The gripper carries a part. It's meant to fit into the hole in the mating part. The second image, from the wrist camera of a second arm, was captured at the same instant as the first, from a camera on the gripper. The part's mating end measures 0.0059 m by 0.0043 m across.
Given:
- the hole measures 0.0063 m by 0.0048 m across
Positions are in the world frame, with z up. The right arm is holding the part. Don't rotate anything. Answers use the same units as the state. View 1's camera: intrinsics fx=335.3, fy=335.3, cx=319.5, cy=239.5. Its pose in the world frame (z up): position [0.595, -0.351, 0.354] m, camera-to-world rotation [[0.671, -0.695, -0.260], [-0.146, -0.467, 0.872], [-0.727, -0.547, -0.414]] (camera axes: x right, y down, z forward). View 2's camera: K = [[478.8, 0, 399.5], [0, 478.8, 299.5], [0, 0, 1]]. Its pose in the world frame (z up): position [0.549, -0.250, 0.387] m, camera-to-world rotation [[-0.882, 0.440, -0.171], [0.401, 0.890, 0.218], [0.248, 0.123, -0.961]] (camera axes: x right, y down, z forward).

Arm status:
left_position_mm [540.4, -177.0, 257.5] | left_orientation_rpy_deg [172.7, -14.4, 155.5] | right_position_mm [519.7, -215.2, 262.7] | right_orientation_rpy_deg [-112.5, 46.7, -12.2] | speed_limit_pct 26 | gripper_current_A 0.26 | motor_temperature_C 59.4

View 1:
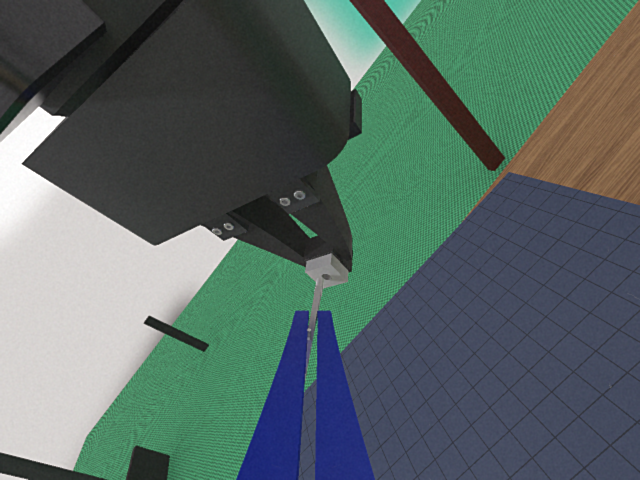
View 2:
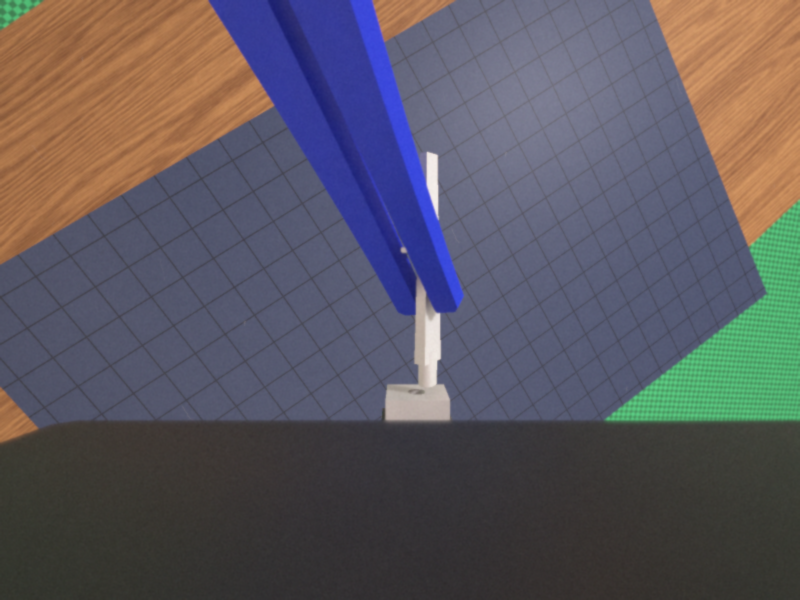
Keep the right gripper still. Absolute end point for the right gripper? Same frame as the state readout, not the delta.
[519.7, -215.2, 262.7]
